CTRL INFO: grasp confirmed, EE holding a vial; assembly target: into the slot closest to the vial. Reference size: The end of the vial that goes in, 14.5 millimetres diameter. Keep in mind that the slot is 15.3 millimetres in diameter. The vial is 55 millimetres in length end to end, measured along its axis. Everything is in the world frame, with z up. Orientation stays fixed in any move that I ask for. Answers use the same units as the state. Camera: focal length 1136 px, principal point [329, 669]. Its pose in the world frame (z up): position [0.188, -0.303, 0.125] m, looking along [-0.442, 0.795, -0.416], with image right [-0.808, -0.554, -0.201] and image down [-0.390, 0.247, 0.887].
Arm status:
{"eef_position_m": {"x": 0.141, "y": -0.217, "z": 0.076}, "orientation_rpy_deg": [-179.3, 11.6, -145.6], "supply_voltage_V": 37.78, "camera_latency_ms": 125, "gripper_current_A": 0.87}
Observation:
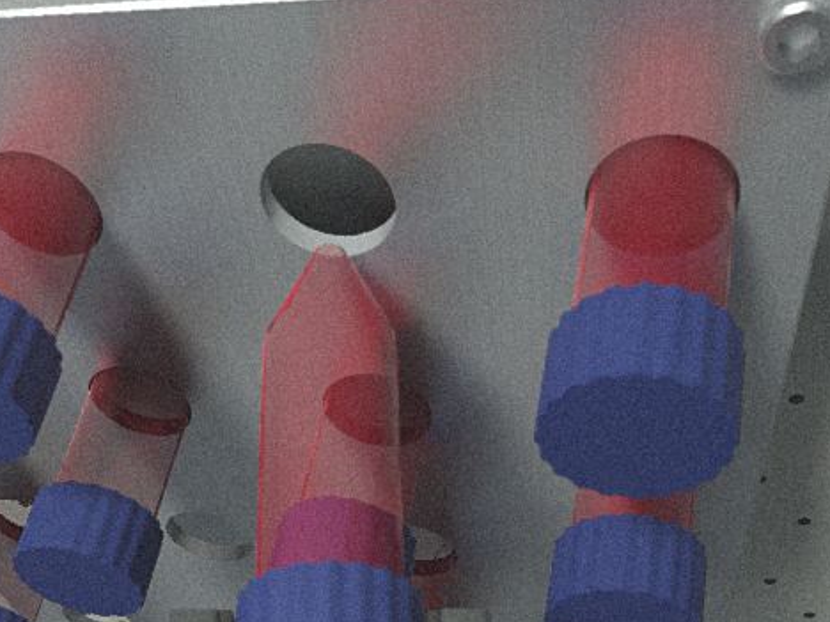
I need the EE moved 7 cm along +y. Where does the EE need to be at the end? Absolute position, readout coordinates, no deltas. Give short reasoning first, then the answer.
Now at {"x": 0.141, "y": -0.217, "z": 0.076}
Move by {"x": 0.000, "y": 0.070, "z": 0.000}
x: 0.141 + 0.000 = 0.141
y: -0.217 + 0.070 = -0.147
z: 0.076 + 0.000 = 0.076
Final answer: {"x": 0.141, "y": -0.147, "z": 0.076}
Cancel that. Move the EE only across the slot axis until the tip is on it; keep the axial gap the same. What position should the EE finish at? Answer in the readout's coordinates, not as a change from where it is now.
{"x": 0.144, "y": -0.220, "z": 0.076}
